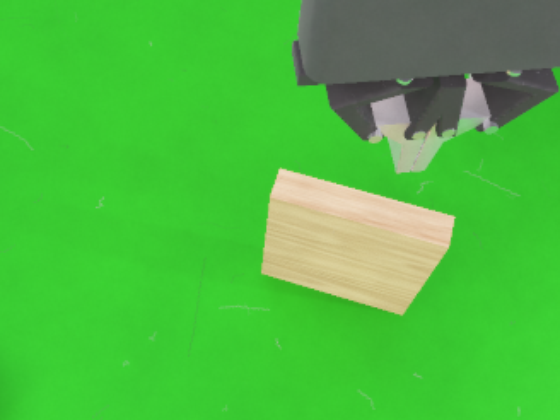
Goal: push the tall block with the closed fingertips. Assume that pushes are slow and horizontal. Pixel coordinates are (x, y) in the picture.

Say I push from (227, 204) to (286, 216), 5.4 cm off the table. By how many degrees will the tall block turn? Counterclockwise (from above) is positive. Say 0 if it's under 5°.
0
